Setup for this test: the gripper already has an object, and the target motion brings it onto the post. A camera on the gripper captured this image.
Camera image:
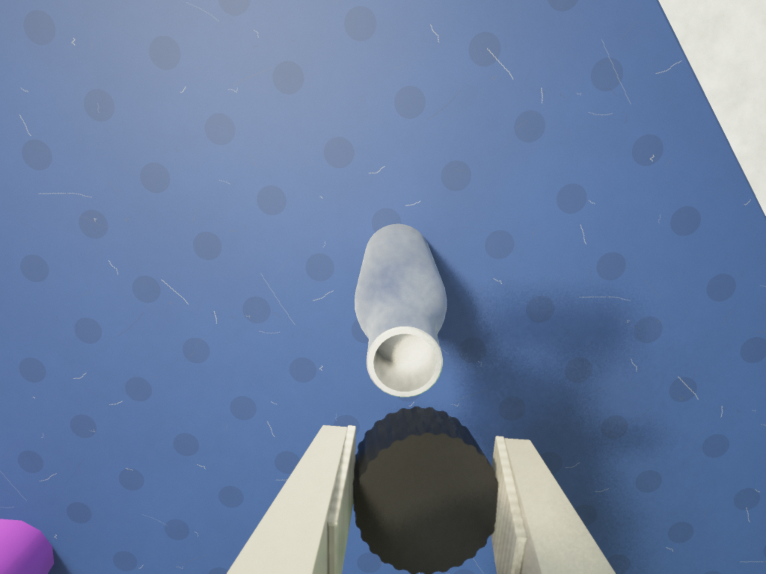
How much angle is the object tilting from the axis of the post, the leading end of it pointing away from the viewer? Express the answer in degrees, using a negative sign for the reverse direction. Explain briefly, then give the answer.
If it were straight, the object would be seen about 34° from end-on
It's seen about 26° from end-on
Its back end leans 34 - 26 = 8° toward the viewer, so its leading end points away from the viewer
=> +8
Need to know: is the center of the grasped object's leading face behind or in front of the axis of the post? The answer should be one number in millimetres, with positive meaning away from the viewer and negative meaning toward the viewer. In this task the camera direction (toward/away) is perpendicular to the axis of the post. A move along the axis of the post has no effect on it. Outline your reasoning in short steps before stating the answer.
Leading end at [417, 469], post at [404, 363]
Gap along the axis ≈ 37.7 mm
Pushed straight on, it lands at [410, 383]
Its miss has a component of 20.8 px away from the viewer
Scale that way ≈ 3.54 px/mm
Offset = 20.8 / 3.54 = 5.9 mm
=> +5.9
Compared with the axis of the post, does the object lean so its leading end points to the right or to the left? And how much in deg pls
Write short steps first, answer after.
Leading end at [417, 469]
10 mm back along its center line: [425, 494]
If it were straight, that would be at [420, 503]
The difference has a component of 5.6 px to the right
At about 5.75 px/mm, that's 5.6 / 5.75 = 1.0 mm
Its back end leans asin(1.0 / 10) = 6° that way, so its leading end points to the left
=> Left, 6°
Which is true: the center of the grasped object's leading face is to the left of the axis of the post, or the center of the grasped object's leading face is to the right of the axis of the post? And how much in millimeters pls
Right, 1.0 mm
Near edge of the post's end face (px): [401, 327]
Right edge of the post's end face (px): [442, 360]
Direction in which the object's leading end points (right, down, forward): [-0.07, -0.10, 0.99]
